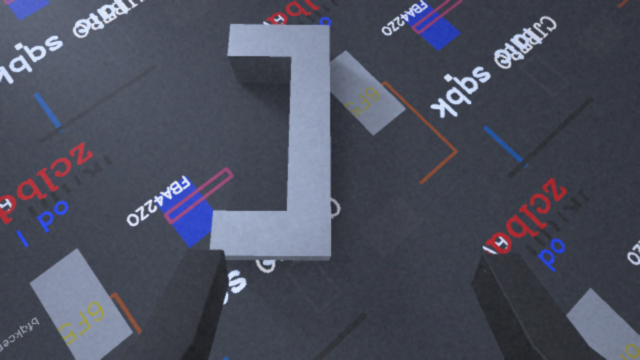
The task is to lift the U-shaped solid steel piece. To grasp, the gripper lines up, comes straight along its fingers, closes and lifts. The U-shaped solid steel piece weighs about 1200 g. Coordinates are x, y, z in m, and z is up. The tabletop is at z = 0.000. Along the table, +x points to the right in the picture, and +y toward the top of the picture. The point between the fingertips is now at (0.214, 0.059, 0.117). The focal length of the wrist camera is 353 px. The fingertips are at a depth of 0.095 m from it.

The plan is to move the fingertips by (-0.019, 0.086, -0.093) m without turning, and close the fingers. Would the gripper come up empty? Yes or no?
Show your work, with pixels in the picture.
Open fingertips: (242, 126) and (356, 128)
Their height above the table: 0.025 m
Way in: clear.
The fingers overlap it by 0.016 m from their tips.
Width at the pads: 0.023 m
Once gripped, the pads press on it head-on.
Weight: about 1200 g
Center of mass: (292, 138)
The pads can hold that.
Answer: No

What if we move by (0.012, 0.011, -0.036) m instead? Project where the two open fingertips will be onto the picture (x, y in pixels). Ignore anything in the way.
(283, 242) and (462, 245)

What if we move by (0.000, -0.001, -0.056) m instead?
(258, 278) and (418, 280)

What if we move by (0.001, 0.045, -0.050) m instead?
(264, 168) and (416, 171)

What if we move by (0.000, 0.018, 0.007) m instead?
(226, 194) and (478, 197)

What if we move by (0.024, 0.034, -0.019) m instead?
(316, 169) and (507, 172)

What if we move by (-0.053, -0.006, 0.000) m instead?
(19, 291) and (277, 295)

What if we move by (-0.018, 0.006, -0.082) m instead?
(230, 263) and (365, 265)
